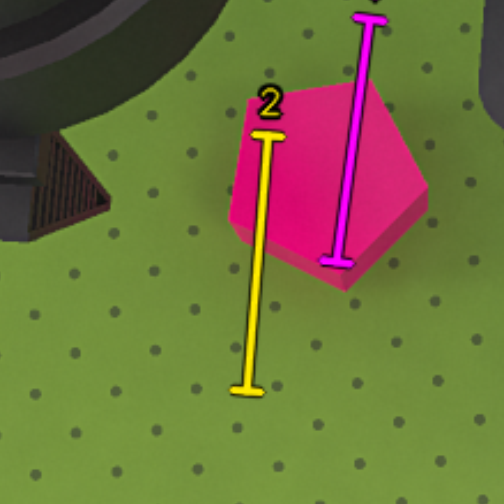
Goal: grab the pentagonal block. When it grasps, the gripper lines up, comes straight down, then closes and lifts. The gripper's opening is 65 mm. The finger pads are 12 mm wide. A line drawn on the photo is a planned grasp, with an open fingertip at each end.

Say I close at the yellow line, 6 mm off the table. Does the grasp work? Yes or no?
No
